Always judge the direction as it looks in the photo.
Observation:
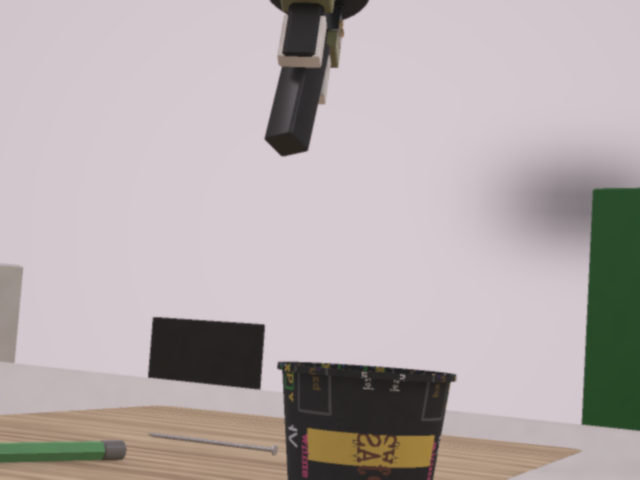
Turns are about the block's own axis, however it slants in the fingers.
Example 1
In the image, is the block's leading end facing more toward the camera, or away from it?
Toward

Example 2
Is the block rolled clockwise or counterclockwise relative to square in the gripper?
Counterclockwise
